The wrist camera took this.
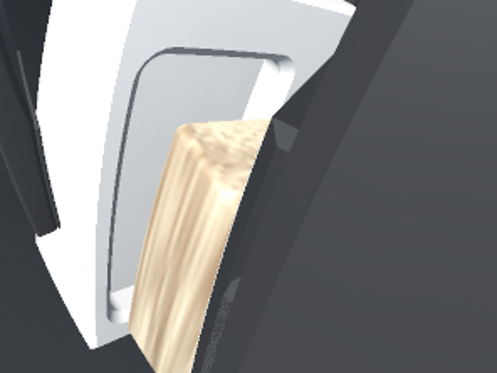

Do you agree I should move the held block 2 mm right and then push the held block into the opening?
No. Tilt the held block's rear end 5° right and 4° to the near side, pivoting on its leading end. Then make that move, and push it straight in.
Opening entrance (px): (187, 203)
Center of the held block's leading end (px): (197, 235)
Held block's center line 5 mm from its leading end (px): (211, 255)
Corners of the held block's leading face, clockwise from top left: (177, 124), (300, 116), (212, 294), (126, 329)
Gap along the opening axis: 6 mm
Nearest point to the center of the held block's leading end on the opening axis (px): (204, 223)
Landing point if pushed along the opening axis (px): (181, 215)
